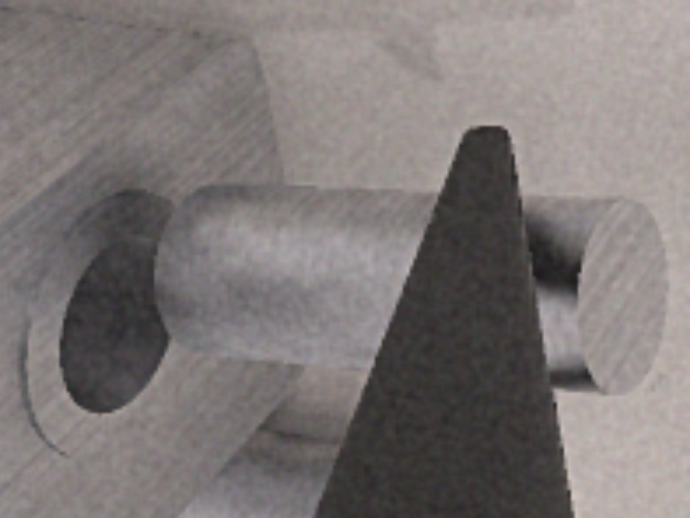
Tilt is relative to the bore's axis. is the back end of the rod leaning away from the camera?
no
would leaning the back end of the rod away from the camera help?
yes
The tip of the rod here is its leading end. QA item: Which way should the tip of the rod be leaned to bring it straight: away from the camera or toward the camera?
The tip should be leaned 7° toward the camera.
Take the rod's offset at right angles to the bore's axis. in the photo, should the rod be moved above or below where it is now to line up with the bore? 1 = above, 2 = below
2
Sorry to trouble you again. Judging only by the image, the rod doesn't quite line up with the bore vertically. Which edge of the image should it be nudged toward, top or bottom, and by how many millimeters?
Bottom, 8.0 mm
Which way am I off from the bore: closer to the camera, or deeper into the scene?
Deeper into the scene.
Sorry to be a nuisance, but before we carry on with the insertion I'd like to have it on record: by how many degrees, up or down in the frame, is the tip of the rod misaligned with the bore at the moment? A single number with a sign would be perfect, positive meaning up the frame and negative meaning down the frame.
-5°
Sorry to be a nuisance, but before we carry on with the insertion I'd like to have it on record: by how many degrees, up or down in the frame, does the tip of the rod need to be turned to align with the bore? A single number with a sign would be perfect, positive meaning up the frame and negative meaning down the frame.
+5°
